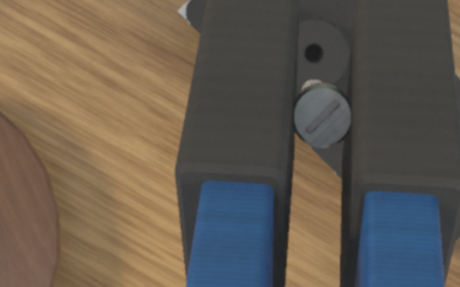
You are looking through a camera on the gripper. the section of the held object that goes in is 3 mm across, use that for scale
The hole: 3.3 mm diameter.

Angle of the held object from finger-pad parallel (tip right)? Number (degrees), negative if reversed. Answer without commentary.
-2

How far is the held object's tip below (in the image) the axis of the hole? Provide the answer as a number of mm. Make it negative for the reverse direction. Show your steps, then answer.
Tip at (313,91), hole at (314,53)
Gap along the axis ≈ 51.1 mm
Pushed straight in, it lands at (304,64)
Its miss has a component of 11.1 px down in the image
Scale that way ≈ 5.77 px/mm
Offset = 11.1 / 5.77 = 1.9 mm
=> 1.9
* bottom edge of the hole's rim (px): (314,62)
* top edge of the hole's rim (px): (313,44)
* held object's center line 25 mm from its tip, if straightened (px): (322,116)
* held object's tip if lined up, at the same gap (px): (327,75)
